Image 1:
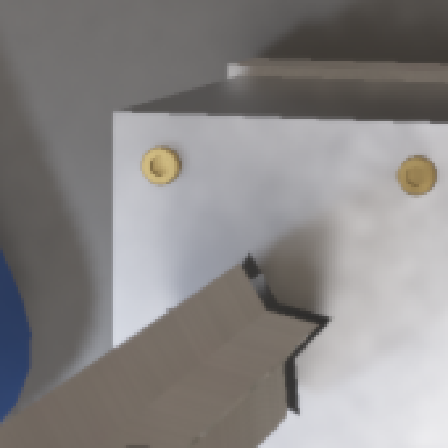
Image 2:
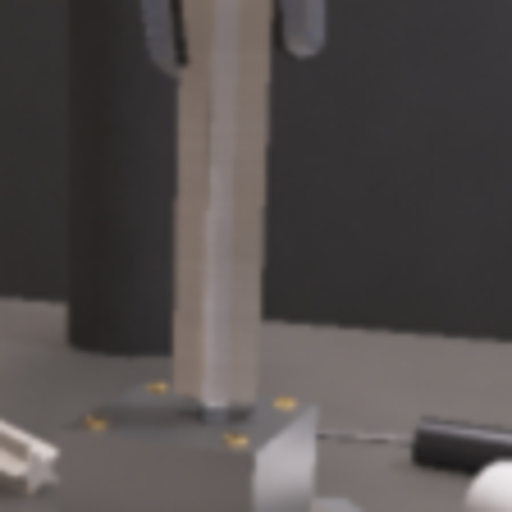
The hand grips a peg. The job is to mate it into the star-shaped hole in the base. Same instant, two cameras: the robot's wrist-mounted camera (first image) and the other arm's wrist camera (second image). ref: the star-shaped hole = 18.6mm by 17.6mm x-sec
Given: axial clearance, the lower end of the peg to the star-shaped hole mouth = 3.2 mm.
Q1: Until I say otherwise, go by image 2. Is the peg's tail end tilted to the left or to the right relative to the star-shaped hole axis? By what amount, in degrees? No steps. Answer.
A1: 0 degrees
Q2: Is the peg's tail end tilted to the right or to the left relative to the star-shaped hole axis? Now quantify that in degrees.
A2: 0 degrees
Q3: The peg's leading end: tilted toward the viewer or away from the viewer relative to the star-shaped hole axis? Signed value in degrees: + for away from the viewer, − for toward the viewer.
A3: -1
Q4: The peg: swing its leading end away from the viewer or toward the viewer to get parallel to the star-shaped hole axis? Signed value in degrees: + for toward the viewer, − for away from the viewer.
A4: -1
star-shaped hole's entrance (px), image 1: (249, 341)
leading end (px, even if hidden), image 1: (241, 344)
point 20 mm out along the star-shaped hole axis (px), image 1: (197, 379)
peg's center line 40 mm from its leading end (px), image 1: (131, 435)
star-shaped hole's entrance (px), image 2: (218, 415)
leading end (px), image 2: (218, 399)
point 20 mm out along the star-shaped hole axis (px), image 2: (222, 314)
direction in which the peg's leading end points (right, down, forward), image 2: [-0.02, 0.96, 0.28]
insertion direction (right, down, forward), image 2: [-0.02, 0.96, 0.29]
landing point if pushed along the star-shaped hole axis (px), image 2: (218, 415)
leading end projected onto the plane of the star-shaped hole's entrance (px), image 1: (249, 339)
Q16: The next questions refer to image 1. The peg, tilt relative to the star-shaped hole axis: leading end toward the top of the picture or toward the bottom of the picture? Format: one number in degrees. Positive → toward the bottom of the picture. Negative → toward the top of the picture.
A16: -1
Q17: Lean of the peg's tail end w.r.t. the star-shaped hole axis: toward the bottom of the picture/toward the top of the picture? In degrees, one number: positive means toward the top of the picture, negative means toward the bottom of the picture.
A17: -1
